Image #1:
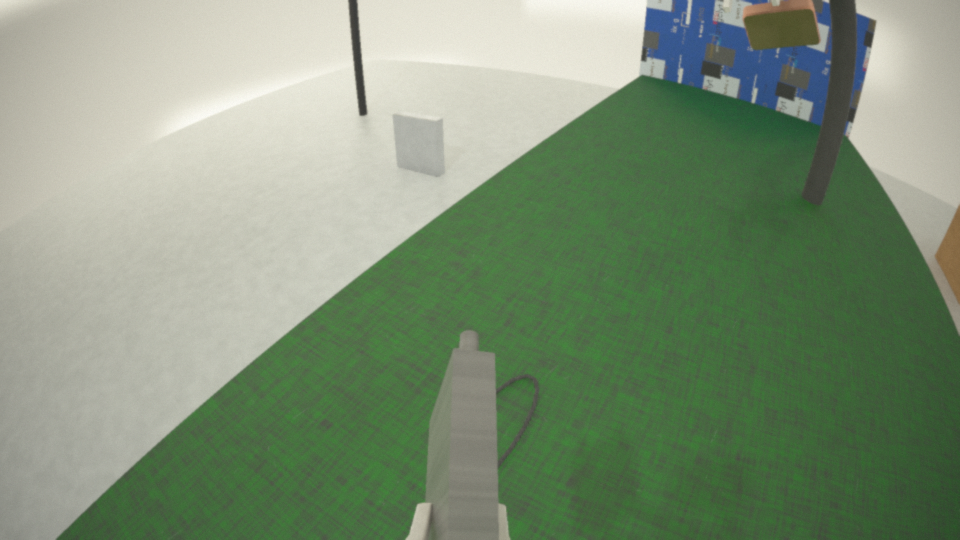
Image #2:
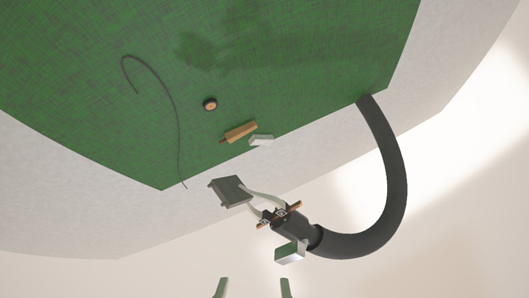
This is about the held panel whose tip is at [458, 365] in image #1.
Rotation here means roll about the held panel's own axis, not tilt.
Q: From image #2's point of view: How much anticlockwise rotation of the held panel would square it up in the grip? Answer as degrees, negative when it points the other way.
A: -13
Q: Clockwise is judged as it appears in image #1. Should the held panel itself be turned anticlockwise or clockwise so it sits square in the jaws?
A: Anticlockwise
